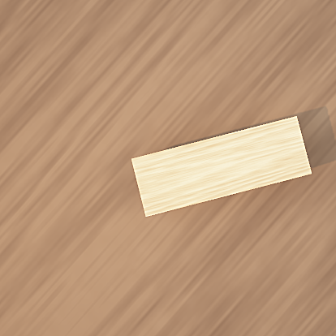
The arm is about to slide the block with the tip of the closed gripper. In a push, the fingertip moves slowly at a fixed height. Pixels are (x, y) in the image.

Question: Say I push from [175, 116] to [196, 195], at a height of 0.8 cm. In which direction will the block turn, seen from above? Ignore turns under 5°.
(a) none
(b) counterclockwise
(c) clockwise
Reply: b
